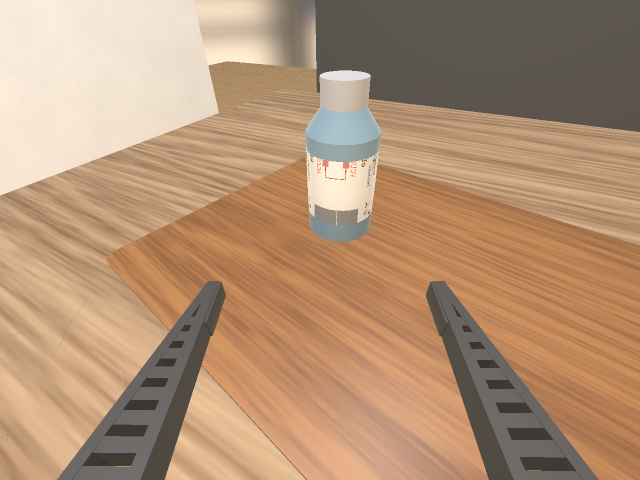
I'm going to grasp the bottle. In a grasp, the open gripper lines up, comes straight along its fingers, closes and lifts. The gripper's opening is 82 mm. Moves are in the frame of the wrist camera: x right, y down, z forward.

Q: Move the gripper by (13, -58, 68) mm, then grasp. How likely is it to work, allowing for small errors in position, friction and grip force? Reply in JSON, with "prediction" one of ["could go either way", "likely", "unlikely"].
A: {"prediction": "unlikely"}

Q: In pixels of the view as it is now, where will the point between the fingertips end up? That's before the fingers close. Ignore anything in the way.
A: (343, 179)

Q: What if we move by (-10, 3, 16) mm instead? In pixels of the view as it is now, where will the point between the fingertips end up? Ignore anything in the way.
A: (301, 290)

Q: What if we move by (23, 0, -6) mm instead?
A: (384, 291)

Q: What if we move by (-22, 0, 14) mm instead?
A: (275, 283)

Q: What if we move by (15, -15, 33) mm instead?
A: (352, 247)

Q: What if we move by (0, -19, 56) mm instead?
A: (323, 240)
